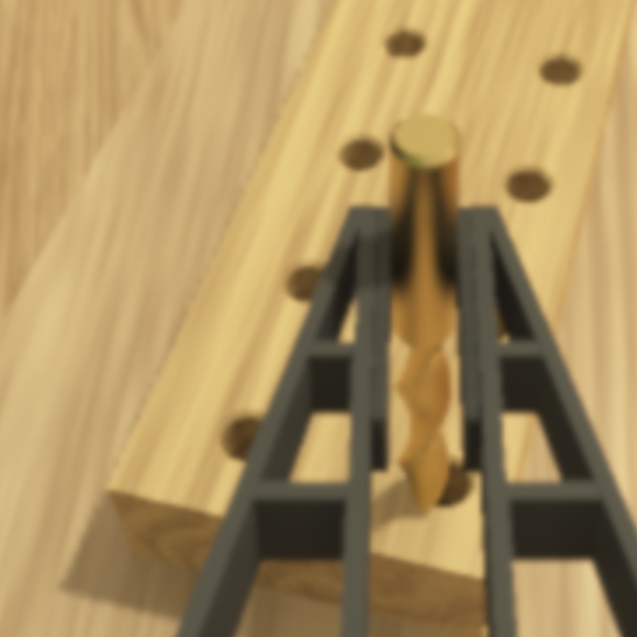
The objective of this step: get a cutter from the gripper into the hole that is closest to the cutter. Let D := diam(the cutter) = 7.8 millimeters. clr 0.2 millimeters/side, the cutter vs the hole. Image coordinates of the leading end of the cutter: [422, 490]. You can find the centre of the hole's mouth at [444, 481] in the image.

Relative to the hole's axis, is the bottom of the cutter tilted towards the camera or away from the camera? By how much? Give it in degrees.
0 deg

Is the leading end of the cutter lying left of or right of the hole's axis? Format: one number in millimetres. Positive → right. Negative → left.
-3

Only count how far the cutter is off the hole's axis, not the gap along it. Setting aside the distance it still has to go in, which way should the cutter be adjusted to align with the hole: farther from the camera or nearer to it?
Farther

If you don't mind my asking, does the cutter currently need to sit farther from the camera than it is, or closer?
farther

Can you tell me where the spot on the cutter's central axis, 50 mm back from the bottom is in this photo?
[423, 282]

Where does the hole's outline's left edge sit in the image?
[417, 480]

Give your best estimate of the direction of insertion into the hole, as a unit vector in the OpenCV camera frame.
[0.00, 0.62, 0.79]

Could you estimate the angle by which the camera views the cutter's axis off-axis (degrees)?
29 deg

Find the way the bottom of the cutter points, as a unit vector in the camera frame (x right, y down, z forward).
[0.00, 0.62, 0.79]

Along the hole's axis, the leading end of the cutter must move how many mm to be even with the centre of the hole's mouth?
1 mm

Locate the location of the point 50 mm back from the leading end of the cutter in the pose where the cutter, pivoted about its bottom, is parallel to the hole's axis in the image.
[423, 282]

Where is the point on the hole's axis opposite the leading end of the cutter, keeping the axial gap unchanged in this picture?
[444, 477]

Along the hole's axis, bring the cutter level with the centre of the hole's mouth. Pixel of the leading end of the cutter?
[422, 493]
